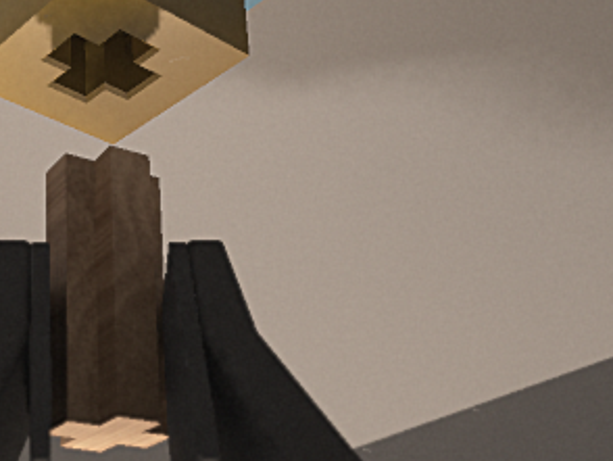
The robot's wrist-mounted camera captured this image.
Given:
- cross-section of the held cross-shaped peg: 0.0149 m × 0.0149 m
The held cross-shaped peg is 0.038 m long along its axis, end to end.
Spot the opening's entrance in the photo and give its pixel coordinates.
(102, 68)
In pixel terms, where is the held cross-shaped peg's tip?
(102, 175)
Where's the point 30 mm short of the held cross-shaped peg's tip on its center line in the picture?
(107, 378)
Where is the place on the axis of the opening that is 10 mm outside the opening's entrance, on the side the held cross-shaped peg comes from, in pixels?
(103, 128)
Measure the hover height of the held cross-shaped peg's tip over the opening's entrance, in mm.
16.3 mm
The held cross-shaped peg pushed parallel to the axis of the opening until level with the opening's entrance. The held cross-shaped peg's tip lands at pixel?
(100, 77)
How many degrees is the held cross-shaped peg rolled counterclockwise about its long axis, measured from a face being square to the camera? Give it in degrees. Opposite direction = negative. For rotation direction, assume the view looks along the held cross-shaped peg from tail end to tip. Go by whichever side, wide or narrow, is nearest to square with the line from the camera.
-30
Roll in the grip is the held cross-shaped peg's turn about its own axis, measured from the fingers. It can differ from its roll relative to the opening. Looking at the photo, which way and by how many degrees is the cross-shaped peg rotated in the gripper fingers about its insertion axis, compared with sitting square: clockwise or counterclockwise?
clockwise, 26°
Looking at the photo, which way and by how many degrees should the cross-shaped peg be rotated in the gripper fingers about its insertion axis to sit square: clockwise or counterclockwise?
counterclockwise, 26°
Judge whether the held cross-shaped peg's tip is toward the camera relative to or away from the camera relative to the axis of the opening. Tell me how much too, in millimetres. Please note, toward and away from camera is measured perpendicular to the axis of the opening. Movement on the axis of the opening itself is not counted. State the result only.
away, 2.2 mm
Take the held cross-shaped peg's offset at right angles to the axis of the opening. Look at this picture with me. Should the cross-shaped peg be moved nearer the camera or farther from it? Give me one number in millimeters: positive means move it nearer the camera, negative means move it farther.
+2.2 mm
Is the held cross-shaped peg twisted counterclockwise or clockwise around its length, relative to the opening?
counterclockwise
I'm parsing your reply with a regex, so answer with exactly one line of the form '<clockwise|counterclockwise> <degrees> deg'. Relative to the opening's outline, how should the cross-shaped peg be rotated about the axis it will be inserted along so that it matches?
clockwise 11 deg
